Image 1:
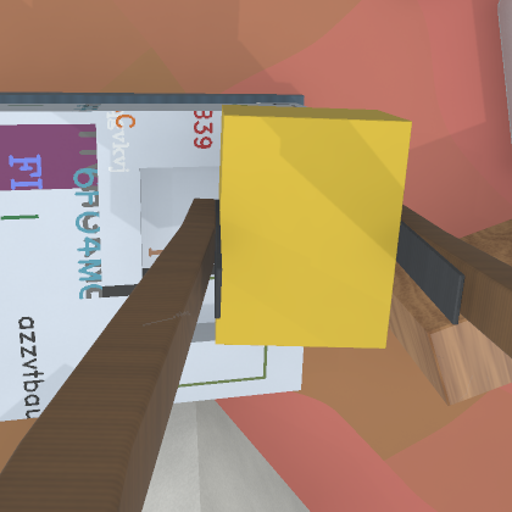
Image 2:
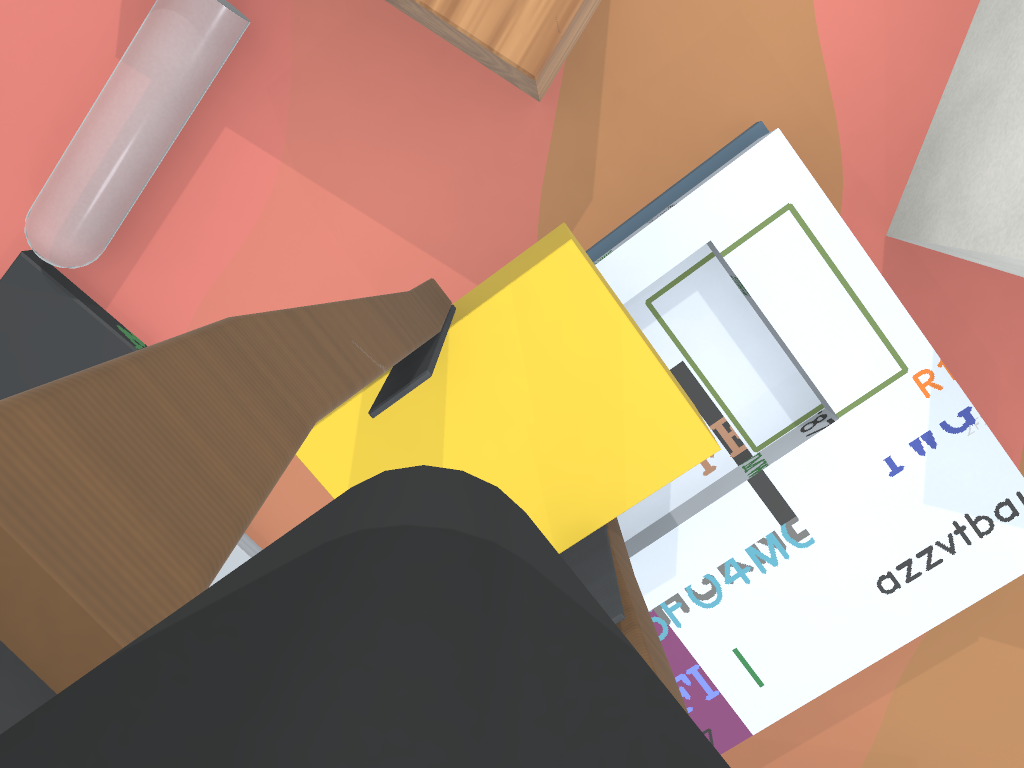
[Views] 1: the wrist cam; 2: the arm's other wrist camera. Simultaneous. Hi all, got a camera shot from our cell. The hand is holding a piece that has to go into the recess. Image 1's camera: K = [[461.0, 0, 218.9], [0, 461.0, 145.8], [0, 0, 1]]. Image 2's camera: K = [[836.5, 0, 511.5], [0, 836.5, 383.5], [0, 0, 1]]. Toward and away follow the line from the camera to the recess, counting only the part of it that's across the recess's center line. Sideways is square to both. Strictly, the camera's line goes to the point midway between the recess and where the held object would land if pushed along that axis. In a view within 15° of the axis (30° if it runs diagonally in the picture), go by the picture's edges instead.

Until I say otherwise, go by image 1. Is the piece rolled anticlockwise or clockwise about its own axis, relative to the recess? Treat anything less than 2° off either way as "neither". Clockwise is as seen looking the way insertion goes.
neither
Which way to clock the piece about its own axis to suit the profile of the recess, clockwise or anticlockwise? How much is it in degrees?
anticlockwise, 1°
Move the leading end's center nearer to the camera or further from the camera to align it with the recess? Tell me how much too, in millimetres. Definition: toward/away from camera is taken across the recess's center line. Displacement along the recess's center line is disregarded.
further, 7 mm
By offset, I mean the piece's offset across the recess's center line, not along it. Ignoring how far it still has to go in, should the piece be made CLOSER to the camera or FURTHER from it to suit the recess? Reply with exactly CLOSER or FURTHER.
FURTHER
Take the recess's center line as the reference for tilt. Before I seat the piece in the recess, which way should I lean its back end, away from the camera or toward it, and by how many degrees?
Away from the camera, by 5 degrees.
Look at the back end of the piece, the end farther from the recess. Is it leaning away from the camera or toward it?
Toward it
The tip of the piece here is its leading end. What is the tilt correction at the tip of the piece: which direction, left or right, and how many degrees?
Left, 7°
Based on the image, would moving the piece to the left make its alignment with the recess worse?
No
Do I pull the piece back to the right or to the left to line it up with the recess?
left
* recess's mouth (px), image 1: x=212, y=257
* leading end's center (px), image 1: x=292, y=206
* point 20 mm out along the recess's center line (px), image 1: x=222, y=287
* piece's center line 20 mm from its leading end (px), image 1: x=306, y=232
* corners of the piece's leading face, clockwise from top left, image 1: x=221, y=104, x=376, y=109, x=357, y=300, x=214, y=297
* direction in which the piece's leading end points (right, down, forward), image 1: [-0.01, -0.19, 0.98]
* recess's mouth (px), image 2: x=652, y=416
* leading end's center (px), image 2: x=506, y=403
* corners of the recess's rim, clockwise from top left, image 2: x=474, y=413, x=710, y=240, x=839, y=418, x=600, y=577
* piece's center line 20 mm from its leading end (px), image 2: x=504, y=439
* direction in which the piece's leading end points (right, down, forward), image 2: [0.01, -0.30, 0.95]
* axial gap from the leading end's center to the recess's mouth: 13 mm
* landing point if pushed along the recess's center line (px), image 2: x=512, y=390
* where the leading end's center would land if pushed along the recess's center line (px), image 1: x=280, y=193
